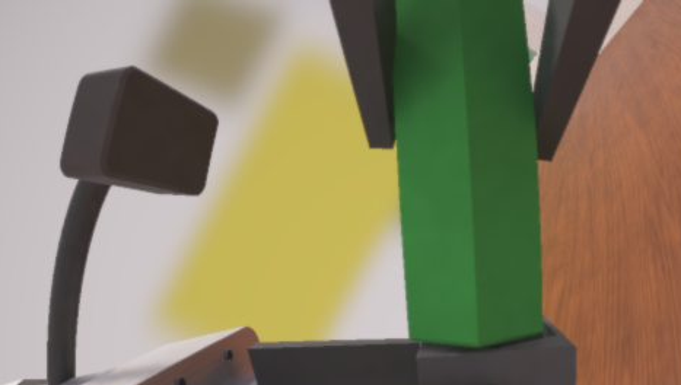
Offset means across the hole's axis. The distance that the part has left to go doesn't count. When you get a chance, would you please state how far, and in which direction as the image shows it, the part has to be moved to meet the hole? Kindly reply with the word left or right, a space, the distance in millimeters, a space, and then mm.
right 4.6 mm

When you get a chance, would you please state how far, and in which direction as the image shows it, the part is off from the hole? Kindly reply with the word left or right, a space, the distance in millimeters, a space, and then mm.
left 4.6 mm

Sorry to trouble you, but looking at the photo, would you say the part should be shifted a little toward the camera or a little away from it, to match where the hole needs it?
away

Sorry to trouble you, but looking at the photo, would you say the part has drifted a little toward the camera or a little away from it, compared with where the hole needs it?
toward
